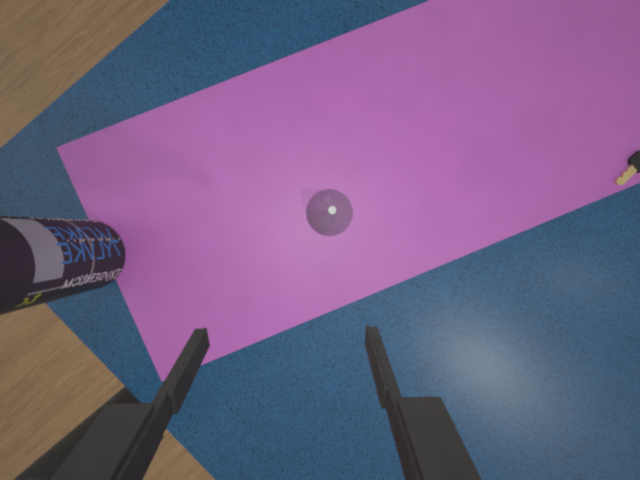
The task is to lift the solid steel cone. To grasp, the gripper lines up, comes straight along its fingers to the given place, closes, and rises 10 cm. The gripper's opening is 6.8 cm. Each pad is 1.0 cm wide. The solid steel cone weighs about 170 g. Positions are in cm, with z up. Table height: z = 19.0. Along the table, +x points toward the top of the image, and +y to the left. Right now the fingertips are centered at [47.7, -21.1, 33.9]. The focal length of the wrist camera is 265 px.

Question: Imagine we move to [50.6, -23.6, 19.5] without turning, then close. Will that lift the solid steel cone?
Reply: No.

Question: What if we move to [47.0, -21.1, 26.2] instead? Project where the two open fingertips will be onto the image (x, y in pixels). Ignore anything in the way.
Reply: [249, 304] and [343, 303]

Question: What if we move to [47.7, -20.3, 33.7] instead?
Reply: [191, 335] and [346, 333]

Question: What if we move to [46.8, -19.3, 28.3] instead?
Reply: [213, 316] and [320, 315]

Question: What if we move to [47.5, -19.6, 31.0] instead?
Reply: [201, 320] and [328, 318]
